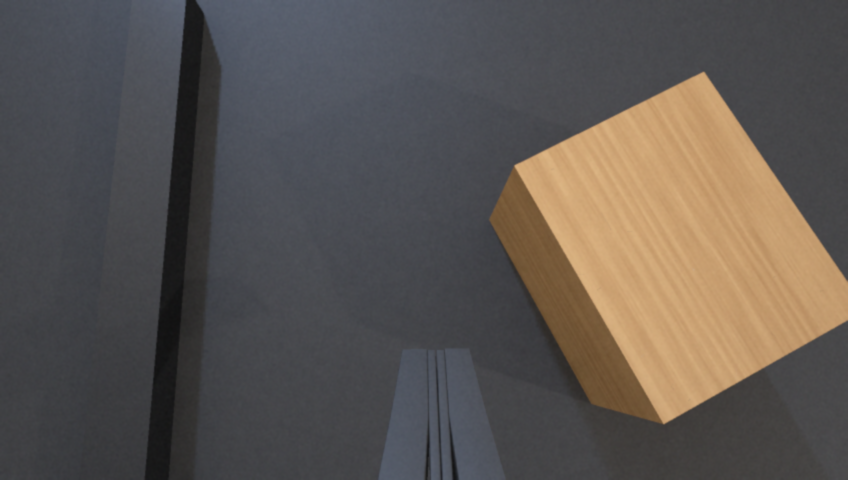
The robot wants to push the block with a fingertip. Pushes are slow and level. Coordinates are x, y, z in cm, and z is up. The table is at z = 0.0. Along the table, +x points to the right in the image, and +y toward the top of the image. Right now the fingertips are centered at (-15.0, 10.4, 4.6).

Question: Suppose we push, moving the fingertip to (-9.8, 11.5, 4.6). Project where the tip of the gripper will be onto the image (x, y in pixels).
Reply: (645, 320)

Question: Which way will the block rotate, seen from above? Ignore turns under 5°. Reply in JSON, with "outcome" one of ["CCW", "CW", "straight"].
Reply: {"outcome": "CCW"}
